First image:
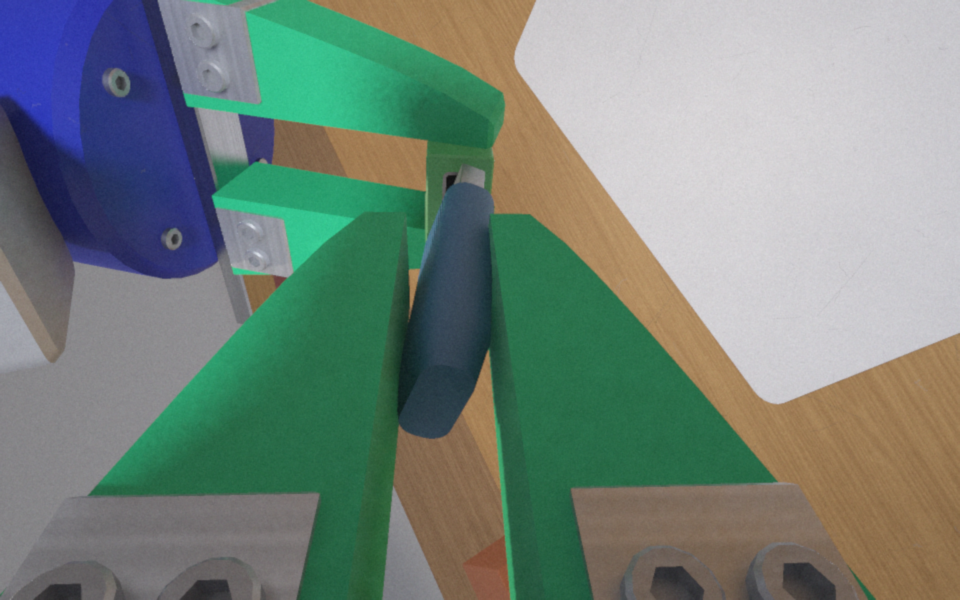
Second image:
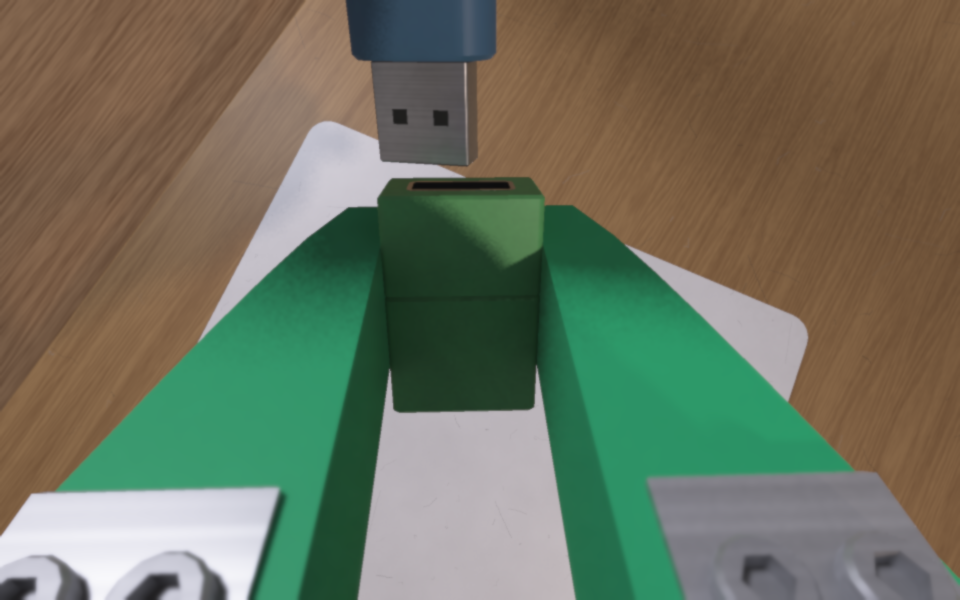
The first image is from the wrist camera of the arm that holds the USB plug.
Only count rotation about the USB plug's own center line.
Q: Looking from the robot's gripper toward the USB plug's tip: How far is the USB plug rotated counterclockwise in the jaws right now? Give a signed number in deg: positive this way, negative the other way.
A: -19.6

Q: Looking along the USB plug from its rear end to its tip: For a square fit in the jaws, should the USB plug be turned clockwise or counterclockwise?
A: counterclockwise

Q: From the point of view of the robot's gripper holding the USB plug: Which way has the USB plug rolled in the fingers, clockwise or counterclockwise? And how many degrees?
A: clockwise, 19.6°
